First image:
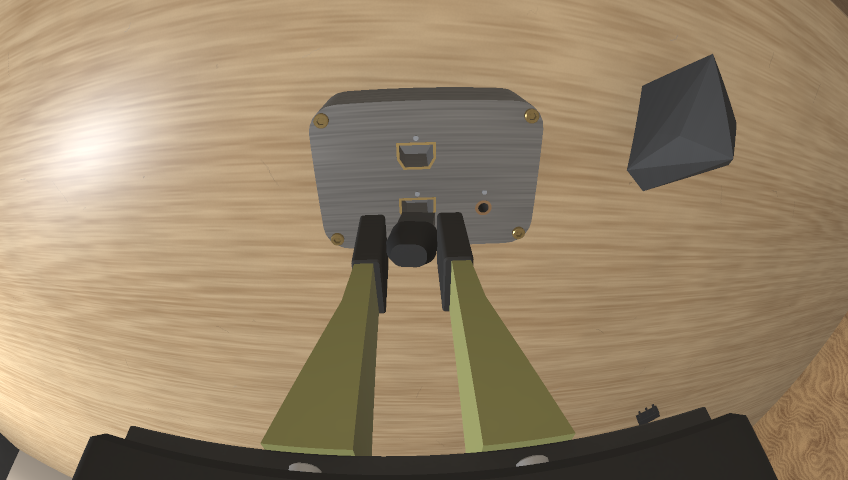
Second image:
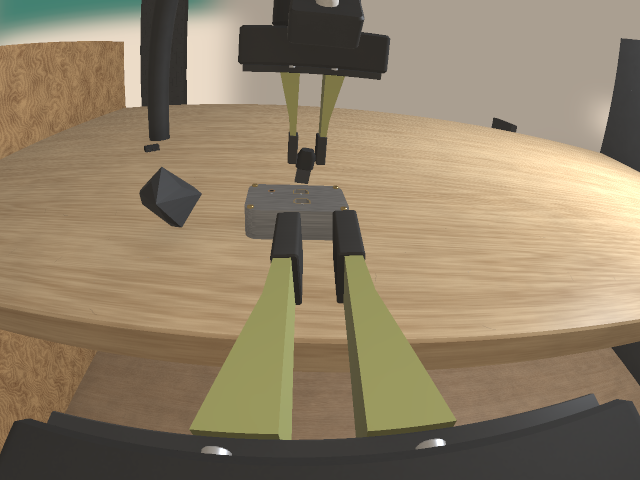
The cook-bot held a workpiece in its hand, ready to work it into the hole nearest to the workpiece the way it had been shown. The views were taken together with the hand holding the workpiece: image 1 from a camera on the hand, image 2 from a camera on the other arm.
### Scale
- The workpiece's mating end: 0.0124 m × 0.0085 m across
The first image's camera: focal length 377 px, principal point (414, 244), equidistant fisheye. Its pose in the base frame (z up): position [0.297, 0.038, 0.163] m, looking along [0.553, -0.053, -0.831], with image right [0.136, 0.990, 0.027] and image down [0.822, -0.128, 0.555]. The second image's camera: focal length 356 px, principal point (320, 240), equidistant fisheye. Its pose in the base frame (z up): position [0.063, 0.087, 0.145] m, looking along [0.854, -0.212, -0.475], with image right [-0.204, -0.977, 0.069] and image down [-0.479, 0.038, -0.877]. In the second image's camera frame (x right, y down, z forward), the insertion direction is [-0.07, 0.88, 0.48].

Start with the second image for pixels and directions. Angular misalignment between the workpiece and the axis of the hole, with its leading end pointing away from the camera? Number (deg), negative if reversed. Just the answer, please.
12
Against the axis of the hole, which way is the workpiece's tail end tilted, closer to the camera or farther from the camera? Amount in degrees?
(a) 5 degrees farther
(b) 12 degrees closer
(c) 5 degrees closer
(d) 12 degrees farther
b
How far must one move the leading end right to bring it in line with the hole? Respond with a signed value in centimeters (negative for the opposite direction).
0.01
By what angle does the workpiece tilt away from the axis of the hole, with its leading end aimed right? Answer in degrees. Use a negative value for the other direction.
-8
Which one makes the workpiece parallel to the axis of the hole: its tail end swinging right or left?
Left
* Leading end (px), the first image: (418, 222)
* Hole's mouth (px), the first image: (417, 209)
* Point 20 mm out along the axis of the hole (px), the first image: (419, 235)
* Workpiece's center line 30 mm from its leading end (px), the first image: (409, 252)
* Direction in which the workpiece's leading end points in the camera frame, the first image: [0.10, -0.36, 0.93]
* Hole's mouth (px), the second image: (300, 191)
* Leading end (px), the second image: (301, 181)
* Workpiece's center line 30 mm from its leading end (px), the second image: (307, 152)
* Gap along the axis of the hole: 1.04 cm
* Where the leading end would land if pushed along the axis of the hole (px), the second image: (300, 191)
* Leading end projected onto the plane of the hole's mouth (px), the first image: (417, 209)
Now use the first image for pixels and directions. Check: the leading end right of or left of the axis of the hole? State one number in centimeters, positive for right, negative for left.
0.01
